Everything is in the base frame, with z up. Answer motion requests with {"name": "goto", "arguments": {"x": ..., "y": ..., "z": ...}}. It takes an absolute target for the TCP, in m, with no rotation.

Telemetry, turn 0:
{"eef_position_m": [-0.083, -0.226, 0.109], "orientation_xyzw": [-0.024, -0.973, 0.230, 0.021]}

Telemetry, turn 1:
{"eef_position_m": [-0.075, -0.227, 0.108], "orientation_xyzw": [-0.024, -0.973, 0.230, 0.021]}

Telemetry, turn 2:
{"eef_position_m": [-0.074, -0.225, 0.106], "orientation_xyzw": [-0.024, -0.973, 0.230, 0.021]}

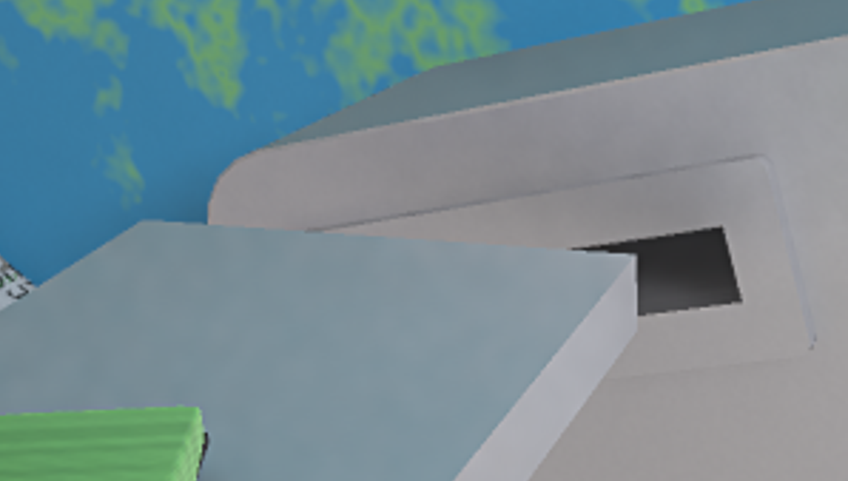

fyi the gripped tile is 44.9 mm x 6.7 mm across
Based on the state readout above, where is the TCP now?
[-0.074, -0.225, 0.106]
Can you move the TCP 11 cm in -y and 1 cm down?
{"name": "goto", "arguments": {"x": -0.074, "y": -0.335, "z": 0.096}}
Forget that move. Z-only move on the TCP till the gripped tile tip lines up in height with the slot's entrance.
{"name": "goto", "arguments": {"x": -0.074, "y": -0.225, "z": 0.091}}
